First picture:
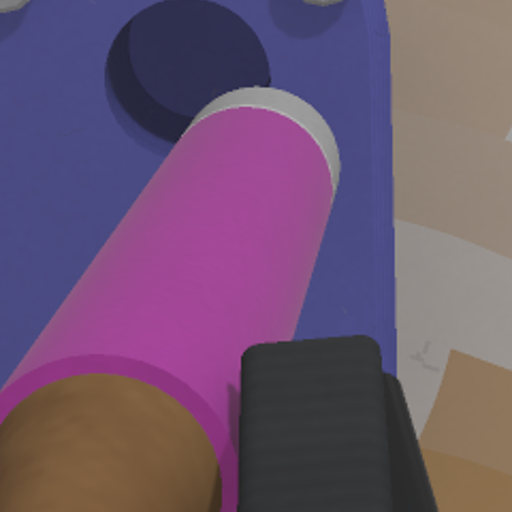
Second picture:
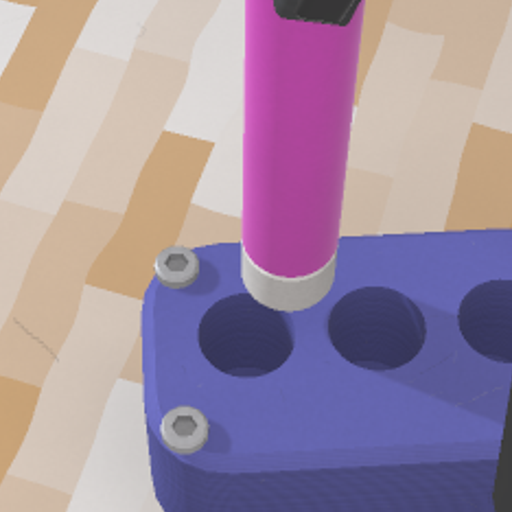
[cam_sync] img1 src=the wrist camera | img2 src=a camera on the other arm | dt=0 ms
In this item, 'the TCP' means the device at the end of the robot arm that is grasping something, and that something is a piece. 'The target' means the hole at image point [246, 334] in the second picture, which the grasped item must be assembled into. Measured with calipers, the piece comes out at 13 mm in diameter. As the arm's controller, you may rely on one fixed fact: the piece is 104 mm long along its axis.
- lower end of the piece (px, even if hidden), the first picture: (260, 163)
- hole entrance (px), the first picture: (187, 79)
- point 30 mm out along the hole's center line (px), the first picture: (158, 145)
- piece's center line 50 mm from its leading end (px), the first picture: (179, 331)
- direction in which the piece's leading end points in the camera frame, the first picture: [0.02, -0.19, 0.98]
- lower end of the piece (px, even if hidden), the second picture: (287, 273)
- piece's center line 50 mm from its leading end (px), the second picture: (301, 56)
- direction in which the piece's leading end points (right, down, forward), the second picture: [0.01, 0.56, 0.83]
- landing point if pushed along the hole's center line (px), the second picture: (286, 295)
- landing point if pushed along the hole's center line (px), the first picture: (263, 150)

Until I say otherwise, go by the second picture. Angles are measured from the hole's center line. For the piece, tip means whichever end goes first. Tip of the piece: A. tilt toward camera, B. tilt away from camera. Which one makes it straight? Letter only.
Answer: A

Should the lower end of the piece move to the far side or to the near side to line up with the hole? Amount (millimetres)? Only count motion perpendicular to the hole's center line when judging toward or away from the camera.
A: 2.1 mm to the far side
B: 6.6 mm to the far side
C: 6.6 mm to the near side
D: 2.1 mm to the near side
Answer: C

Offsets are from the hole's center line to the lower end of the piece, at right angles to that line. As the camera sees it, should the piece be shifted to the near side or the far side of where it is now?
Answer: the near side

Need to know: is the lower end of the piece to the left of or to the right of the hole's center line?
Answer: right

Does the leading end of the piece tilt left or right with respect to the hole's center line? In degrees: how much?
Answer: left, 1°

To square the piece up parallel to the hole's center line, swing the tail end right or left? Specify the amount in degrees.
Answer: left, 1°

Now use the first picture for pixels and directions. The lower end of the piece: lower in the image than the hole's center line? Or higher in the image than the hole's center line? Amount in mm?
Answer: lower, 6.0 mm

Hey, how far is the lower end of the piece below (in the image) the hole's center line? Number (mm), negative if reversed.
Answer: 6.0
